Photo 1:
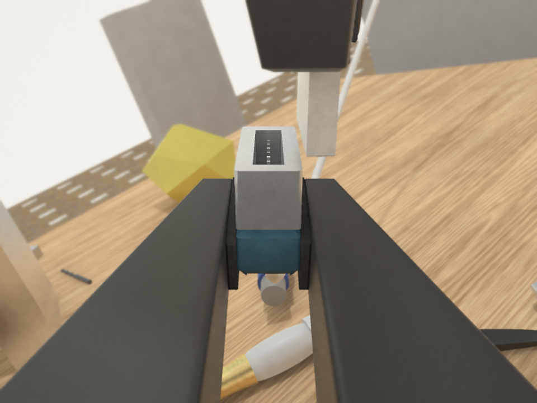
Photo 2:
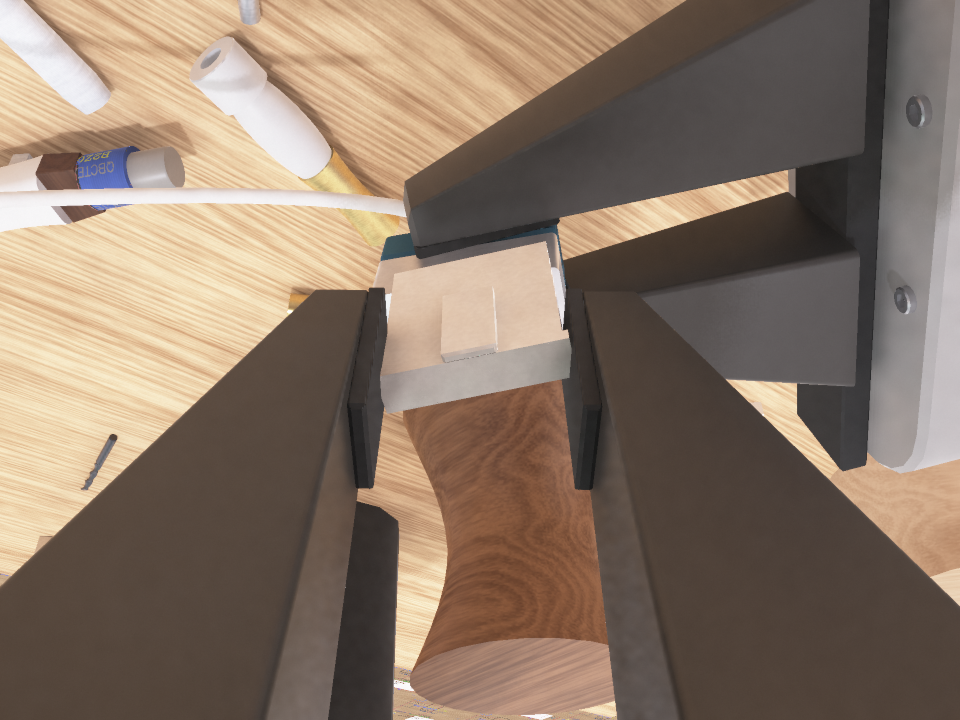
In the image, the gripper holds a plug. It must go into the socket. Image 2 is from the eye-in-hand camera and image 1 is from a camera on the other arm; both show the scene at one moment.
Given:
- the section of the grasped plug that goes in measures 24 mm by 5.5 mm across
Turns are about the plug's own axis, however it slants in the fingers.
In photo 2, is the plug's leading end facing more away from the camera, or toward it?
Away
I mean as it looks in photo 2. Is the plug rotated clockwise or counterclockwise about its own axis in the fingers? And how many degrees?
14° counterclockwise
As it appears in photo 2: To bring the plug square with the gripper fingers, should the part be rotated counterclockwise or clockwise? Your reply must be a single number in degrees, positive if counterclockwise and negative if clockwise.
-14
